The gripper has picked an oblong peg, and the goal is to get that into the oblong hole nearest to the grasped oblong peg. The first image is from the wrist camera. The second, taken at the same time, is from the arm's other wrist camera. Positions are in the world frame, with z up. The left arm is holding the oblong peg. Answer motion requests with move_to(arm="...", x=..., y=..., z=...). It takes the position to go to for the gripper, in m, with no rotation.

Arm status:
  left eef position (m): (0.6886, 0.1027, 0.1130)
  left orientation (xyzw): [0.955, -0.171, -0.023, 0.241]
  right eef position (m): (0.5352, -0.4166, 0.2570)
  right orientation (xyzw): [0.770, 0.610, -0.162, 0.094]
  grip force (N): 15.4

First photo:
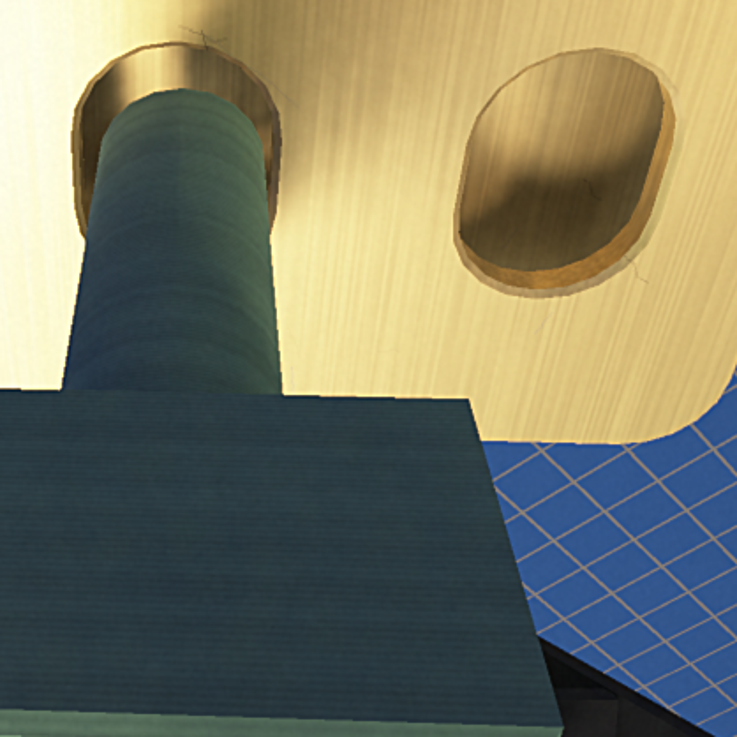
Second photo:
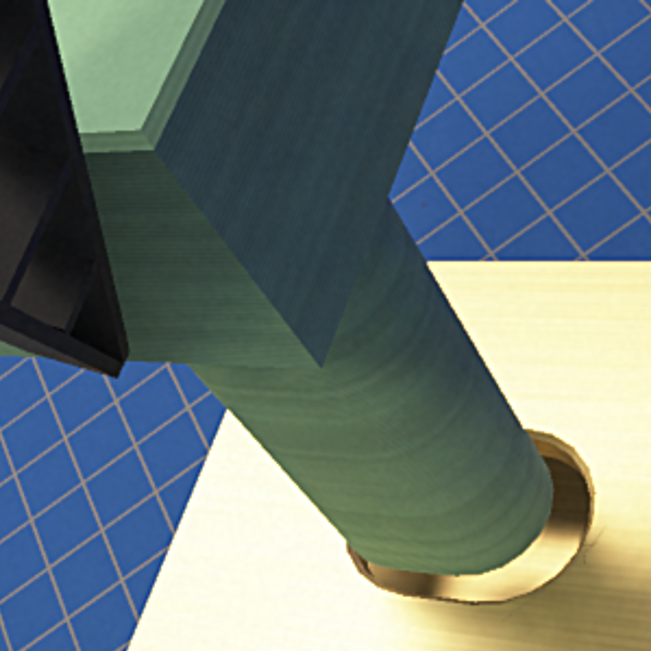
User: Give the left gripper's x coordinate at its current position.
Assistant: 0.6886 m

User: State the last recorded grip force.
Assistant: 15.4 N
